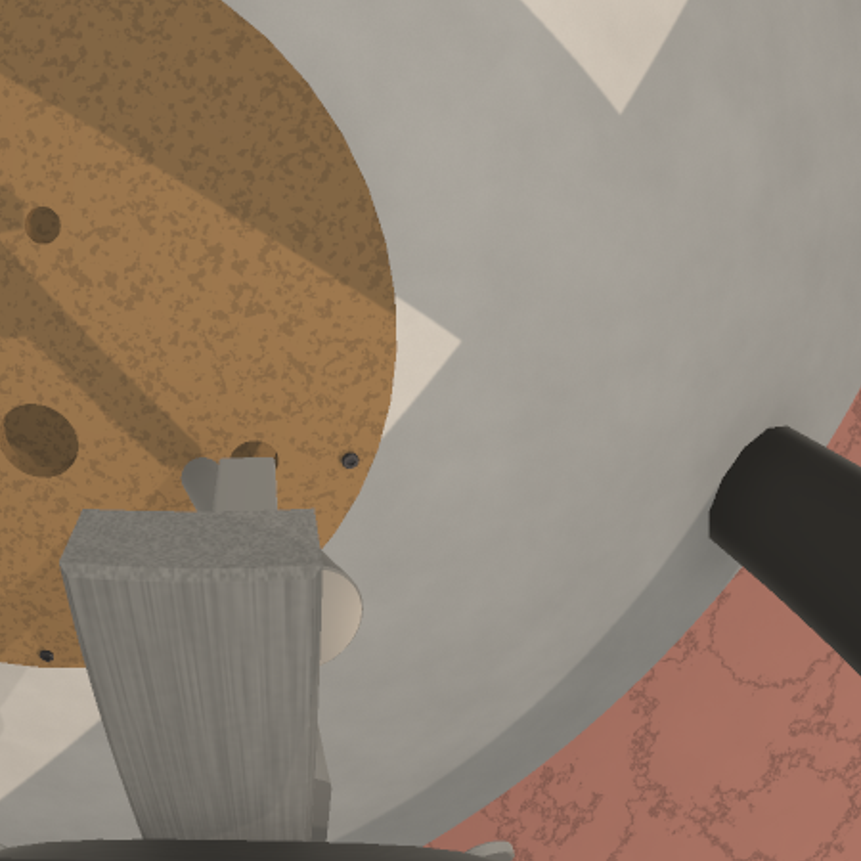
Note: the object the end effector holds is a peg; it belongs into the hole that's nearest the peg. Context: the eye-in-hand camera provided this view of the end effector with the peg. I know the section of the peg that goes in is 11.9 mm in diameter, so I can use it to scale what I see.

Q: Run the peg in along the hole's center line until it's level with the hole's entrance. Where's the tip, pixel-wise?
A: (201, 465)
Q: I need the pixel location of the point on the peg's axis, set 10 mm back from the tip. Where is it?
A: (208, 487)
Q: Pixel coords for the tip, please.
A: (201, 477)
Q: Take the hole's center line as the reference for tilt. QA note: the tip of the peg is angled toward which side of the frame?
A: Left
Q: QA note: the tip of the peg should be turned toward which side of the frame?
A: Right
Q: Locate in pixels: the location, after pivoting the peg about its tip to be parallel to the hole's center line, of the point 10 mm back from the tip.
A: (202, 495)
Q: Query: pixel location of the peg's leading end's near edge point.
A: (198, 457)
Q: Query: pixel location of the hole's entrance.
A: (254, 462)
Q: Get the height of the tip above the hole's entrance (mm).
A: 7.0 mm
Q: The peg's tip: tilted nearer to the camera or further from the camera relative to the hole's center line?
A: further
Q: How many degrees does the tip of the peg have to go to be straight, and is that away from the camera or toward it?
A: 13°, toward the camera
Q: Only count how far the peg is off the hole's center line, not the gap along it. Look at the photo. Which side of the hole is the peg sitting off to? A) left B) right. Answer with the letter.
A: A
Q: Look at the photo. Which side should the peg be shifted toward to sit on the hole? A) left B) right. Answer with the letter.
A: B
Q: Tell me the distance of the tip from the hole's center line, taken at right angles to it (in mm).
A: 15.6 mm
